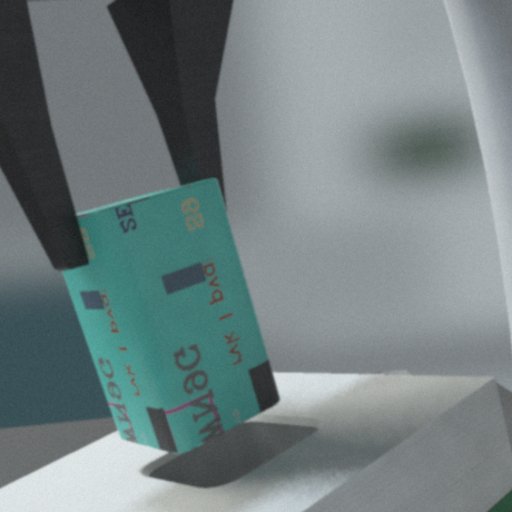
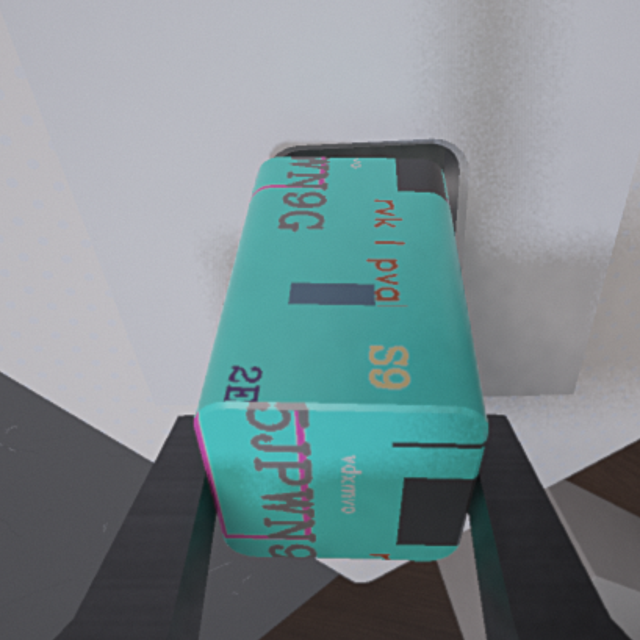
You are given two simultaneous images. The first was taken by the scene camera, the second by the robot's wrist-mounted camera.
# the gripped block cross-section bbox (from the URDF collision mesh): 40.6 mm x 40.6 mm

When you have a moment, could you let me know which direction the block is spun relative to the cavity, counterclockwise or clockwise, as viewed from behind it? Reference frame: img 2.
Clockwise
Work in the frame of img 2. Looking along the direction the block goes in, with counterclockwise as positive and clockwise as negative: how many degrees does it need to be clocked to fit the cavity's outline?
4°
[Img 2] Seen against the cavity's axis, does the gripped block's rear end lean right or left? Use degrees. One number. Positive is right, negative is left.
0
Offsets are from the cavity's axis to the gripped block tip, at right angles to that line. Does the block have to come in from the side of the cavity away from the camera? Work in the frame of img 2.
No
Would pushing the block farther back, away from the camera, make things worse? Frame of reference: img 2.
No
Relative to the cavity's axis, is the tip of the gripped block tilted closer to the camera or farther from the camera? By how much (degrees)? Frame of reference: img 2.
1° closer
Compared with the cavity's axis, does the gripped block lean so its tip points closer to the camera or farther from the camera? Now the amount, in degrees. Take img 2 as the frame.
1° closer
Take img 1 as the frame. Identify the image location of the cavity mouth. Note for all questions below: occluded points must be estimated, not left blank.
(231, 446)
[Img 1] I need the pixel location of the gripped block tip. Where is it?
(200, 419)
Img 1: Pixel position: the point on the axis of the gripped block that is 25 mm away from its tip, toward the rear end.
(177, 346)
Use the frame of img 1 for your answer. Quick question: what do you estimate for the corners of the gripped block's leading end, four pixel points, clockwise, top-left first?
(118, 438), (217, 391), (285, 400), (180, 455)
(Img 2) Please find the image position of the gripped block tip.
(349, 239)
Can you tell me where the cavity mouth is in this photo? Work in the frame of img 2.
(368, 235)
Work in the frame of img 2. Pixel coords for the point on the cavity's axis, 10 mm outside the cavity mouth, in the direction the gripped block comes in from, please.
(368, 257)
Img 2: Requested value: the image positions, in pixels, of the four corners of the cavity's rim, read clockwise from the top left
(269, 155), (462, 145), (452, 302), (292, 307)
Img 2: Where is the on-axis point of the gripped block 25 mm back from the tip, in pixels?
(347, 307)
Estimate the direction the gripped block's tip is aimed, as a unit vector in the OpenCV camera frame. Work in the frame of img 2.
[0.03, -0.71, 0.70]
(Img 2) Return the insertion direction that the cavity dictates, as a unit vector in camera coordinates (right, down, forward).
[0.02, -0.69, 0.72]
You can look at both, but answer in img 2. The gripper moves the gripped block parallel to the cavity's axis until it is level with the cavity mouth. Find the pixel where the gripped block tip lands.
(350, 215)
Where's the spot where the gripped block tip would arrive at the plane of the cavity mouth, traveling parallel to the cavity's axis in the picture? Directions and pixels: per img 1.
(211, 451)
